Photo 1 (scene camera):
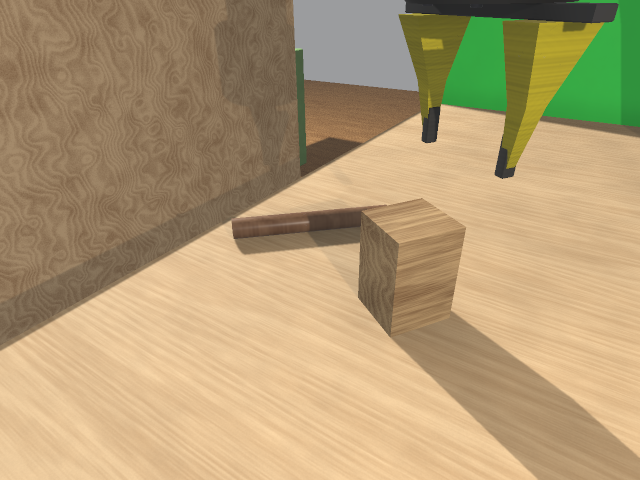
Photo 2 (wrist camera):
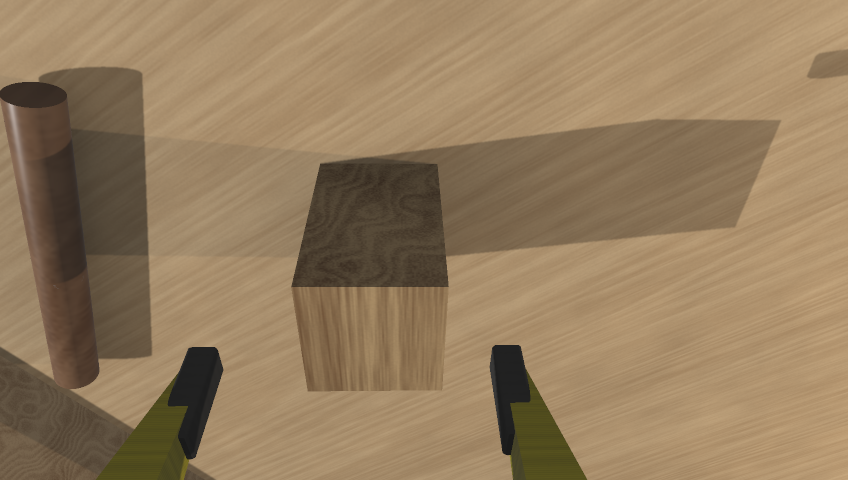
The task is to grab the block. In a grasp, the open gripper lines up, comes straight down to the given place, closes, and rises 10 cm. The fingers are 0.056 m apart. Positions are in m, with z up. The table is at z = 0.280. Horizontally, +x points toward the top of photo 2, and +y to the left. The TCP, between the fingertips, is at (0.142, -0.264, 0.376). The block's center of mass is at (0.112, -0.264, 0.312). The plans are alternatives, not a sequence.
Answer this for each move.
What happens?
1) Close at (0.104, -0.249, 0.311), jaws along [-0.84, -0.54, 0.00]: It slips out as the fingers close.
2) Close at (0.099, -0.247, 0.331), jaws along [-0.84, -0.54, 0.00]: It slips out as the fingers close.
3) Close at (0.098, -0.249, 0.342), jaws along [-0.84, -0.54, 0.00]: It slips out as the fingers close.
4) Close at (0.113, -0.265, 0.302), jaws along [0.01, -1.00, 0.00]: It's held firmly, and lifts cleanly.
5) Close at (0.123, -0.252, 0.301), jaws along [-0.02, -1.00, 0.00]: A finger hits the block on the way in.
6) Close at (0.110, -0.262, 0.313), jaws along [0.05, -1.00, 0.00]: It's held firmly, and lifts cleanly.
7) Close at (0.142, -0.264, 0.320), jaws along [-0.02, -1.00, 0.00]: The fingers miss it, and close on air.
